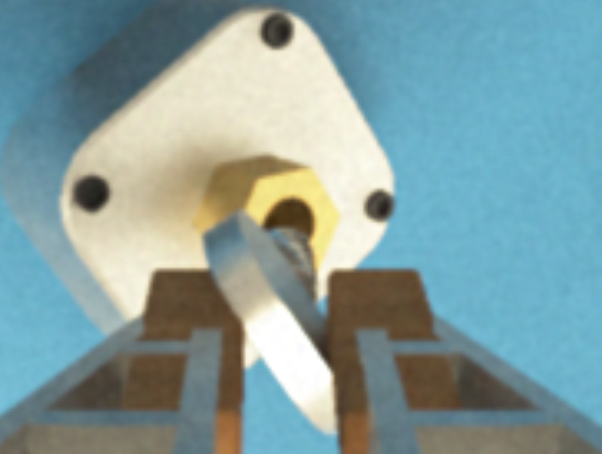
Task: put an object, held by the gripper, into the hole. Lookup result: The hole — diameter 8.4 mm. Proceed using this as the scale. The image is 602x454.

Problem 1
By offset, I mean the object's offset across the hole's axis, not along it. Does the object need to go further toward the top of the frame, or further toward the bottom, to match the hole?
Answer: Further toward the top

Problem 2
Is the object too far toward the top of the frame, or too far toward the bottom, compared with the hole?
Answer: Too far toward the bottom

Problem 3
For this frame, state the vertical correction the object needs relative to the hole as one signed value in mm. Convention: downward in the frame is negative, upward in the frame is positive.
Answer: +3.6 mm

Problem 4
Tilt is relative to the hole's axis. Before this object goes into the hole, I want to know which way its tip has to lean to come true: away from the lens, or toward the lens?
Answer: Toward the lens

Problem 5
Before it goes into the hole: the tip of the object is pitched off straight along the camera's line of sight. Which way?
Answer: Away from the lens

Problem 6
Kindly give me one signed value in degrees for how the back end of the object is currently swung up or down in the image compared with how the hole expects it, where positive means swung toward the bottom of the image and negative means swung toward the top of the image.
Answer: +15°

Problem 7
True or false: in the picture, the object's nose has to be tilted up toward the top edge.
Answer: False

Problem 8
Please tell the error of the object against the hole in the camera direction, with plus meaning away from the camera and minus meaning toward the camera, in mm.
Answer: -3.1 mm
